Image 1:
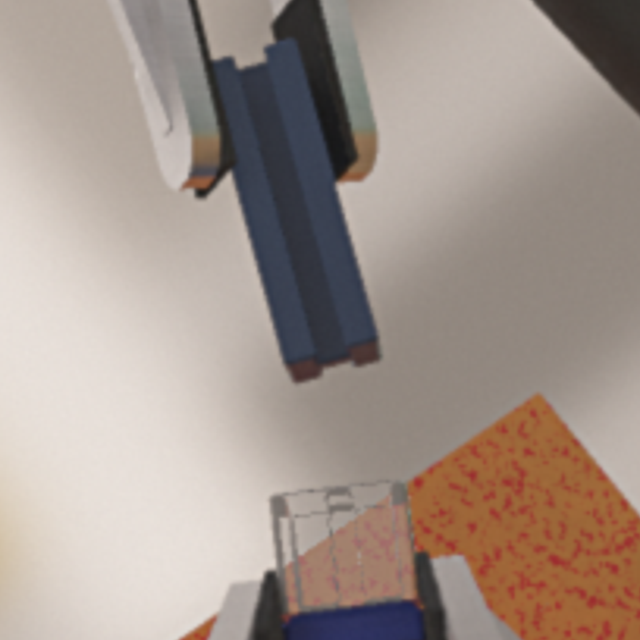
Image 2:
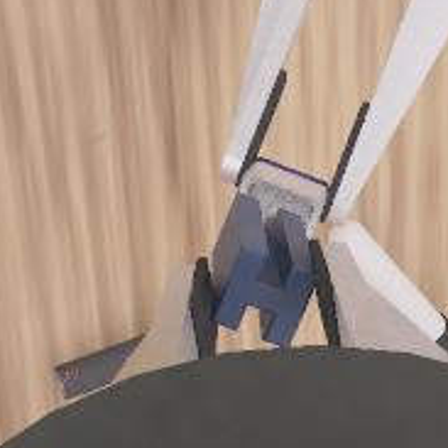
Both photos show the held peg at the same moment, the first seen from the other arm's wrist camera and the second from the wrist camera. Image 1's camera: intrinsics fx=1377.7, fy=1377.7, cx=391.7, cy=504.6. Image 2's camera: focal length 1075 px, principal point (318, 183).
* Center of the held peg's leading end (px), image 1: (335, 363)
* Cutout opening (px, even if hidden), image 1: (340, 499)
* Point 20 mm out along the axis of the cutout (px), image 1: (324, 367)
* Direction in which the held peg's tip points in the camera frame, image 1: [0.27, 0.96, -0.12]
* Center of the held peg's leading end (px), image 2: (255, 233)
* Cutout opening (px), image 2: (269, 226)
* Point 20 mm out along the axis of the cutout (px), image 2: (258, 249)
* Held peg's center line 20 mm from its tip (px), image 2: (259, 258)
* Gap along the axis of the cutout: 19.6 mm
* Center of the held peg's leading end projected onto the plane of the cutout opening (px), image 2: (267, 212)
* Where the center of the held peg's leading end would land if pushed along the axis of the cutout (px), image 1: (350, 494)
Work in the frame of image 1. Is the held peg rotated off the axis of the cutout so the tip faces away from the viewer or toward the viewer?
Away
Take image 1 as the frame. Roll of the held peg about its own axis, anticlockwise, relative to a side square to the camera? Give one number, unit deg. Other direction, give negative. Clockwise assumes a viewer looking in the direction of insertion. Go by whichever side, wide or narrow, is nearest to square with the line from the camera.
-1
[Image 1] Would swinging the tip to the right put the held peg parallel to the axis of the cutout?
No
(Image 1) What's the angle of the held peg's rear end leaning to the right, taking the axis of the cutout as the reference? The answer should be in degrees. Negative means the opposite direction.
-9
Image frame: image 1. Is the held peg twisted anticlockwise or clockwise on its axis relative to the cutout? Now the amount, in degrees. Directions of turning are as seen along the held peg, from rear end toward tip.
2° clockwise
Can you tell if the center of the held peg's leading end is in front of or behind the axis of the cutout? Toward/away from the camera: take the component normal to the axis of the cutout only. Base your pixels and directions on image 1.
In front
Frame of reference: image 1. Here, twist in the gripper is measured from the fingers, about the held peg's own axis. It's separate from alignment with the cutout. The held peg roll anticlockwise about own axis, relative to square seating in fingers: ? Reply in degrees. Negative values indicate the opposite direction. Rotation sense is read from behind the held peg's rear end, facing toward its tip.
-31
